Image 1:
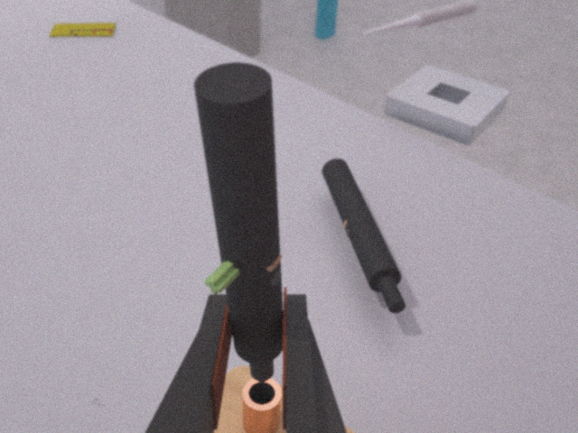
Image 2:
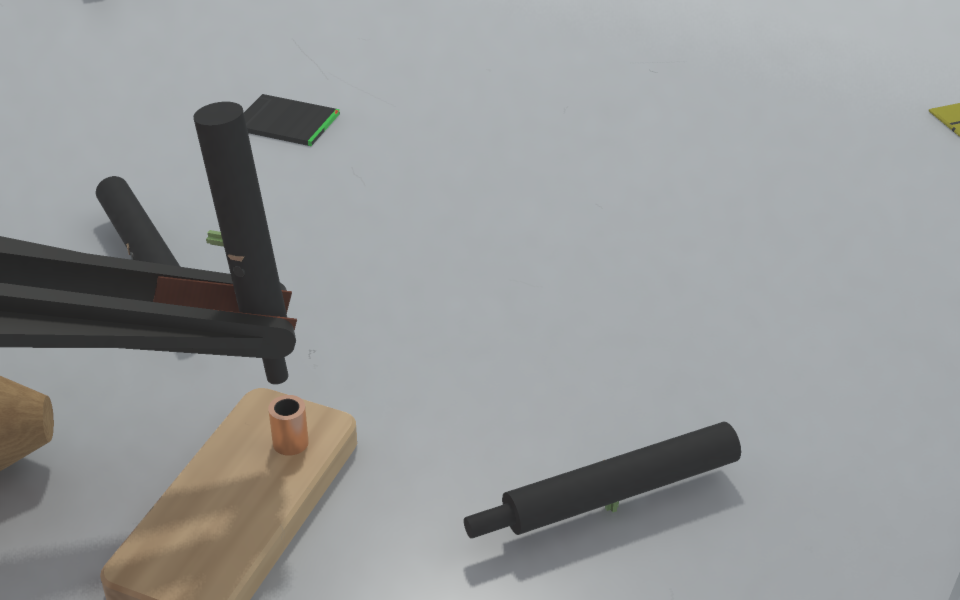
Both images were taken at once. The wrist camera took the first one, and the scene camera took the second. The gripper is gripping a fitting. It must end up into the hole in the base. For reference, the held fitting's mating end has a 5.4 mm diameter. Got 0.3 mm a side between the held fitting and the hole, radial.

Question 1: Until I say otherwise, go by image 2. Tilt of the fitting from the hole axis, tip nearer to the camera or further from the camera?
Nearer
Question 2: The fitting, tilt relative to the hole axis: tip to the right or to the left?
Right
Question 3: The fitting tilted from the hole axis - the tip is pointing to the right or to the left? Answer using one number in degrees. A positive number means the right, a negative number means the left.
5
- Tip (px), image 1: (262, 371)
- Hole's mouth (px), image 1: (261, 393)
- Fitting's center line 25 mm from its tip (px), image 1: (255, 302)
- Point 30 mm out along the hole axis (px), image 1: (264, 307)
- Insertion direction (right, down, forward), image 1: [-0.04, 0.78, 0.63]
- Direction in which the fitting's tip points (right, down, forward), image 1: [0.02, 0.72, 0.69]
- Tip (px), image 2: (277, 377)
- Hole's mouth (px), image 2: (286, 407)
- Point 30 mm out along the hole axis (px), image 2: (276, 315)
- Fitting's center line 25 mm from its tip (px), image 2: (259, 296)
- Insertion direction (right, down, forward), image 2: [-0.01, 0.78, 0.62]
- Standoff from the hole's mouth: 10.2 mm
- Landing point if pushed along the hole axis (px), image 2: (281, 407)
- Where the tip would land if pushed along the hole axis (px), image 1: (261, 398)
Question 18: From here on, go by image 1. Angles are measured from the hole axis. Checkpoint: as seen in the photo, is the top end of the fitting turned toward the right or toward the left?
left
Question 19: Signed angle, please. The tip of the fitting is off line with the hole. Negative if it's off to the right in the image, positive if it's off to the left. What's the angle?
-4°
